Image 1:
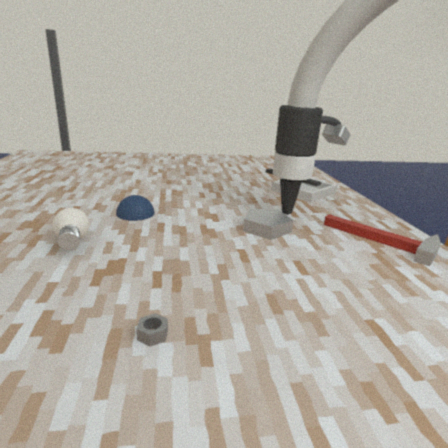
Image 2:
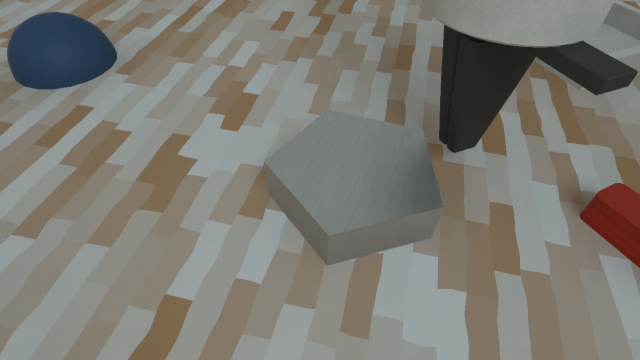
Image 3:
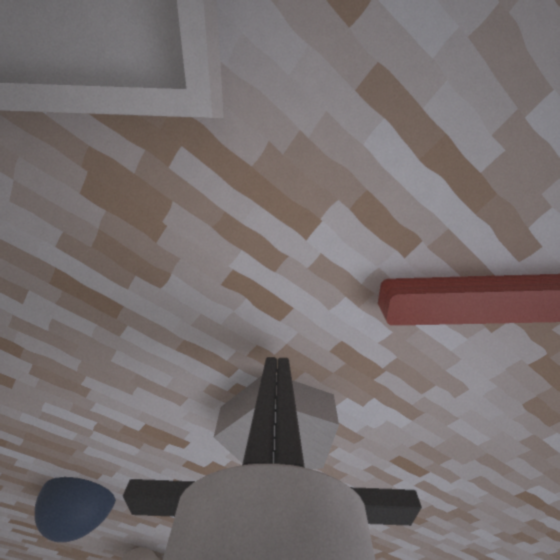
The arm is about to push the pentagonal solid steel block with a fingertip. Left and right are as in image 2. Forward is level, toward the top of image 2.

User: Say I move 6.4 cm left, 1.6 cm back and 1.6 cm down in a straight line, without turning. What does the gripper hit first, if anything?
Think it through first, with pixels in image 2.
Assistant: Path of the gripper's tip: (456, 143) to (331, 185)
Height above the table: 1.2 cm to -0.4 cm
After 1.0 cm, a finger hits the pentagonal solid steel block at (421, 130).
Answer: The pentagonal solid steel block
